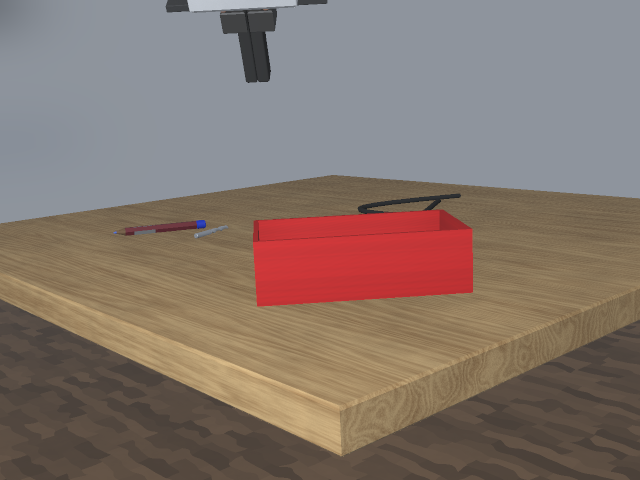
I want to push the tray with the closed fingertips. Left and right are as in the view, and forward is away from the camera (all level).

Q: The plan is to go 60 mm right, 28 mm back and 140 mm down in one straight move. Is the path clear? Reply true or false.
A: true
